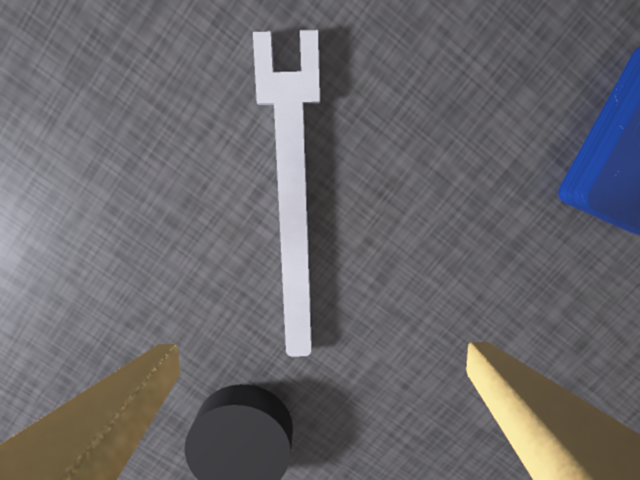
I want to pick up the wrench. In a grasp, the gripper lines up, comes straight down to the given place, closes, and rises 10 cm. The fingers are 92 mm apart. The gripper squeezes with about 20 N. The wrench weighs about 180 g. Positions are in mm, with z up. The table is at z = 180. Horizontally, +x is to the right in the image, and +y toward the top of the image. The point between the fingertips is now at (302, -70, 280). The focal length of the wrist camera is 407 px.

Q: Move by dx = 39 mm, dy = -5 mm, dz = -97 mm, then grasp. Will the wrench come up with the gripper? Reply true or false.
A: false

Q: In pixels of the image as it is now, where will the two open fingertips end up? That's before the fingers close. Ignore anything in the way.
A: (310, 281) and (476, 279)

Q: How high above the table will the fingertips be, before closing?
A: 3 mm

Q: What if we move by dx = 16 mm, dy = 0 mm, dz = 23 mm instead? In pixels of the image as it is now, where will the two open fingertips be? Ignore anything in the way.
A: (209, 401) and (556, 399)

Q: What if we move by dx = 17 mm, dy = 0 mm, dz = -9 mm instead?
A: (236, 346) and (507, 344)

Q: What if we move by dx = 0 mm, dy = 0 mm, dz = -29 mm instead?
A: (204, 322) and (441, 320)
